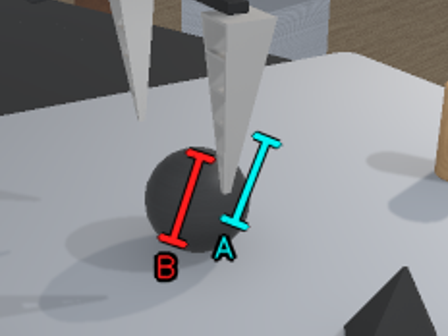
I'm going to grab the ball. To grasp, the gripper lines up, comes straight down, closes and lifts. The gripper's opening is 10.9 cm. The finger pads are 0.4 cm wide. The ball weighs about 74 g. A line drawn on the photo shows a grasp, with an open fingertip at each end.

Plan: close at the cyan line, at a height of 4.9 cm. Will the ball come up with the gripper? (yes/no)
no
